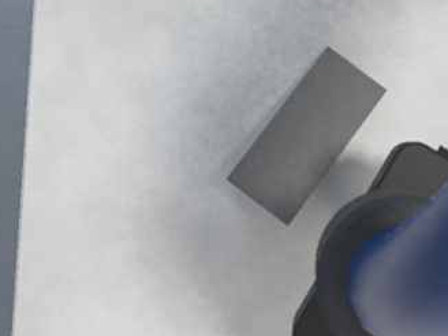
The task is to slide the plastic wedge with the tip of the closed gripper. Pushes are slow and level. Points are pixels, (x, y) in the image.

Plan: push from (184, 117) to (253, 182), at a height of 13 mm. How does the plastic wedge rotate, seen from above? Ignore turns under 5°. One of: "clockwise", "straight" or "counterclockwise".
counterclockwise
